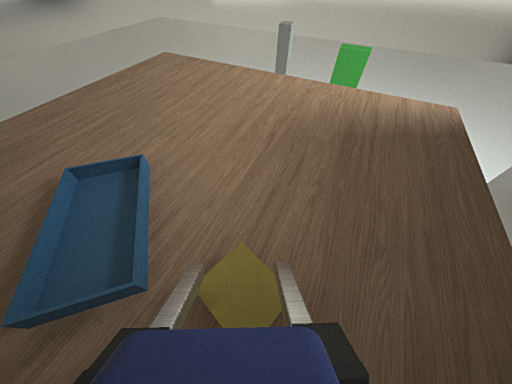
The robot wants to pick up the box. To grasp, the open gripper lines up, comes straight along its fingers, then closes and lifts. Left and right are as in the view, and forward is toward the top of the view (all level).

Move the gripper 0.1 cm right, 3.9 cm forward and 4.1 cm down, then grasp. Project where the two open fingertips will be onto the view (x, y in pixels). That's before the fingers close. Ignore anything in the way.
(219, 244) and (269, 243)

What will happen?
It slips out of the fingers as they lift.
